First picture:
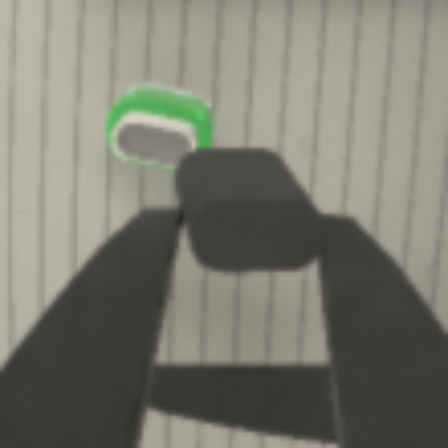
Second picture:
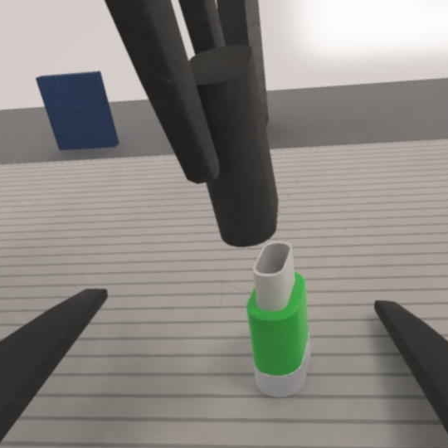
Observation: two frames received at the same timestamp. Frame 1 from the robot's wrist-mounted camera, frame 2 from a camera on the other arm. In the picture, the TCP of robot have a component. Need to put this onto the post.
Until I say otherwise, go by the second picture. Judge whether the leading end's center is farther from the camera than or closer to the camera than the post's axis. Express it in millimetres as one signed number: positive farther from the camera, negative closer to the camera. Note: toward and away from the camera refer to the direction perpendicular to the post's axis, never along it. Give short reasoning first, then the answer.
Leading end at [251, 217], post at [273, 257]
Gap along the axis ≈ 19.7 mm
Pushed straight on, it lands at [260, 293]
Its miss has a component of 34.5 px closer to the camera
Scale that way ≈ 2.23 px/mm
Offset = 34.5 / 2.23 = 15.5 mm
=> -15.5

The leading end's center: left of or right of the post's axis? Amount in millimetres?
Left, 4.1 mm

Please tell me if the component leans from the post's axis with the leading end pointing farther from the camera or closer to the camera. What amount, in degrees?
Farther, 7 deg

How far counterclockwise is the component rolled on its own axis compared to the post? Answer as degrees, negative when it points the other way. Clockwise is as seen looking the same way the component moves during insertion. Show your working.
Across its leading end, its midline runs from [224, 220] to [277, 214]
Matched to the post, that would run from [225, 217] to [277, 217]
So it's rolled about 10° counterclockwise
=> 10

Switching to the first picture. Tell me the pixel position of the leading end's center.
[231, 178]

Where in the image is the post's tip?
[153, 144]

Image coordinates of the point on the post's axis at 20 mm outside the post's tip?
[143, 163]

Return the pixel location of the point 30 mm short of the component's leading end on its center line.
[256, 232]

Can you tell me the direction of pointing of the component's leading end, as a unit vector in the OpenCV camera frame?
[-0.20, -0.22, 0.96]

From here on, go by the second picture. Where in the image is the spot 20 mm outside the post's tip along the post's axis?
[266, 186]

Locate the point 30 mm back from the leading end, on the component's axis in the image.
[218, 72]

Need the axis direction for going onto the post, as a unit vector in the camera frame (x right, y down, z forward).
[0.09, 0.86, 0.51]

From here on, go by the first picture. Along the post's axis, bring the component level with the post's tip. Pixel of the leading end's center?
[232, 157]
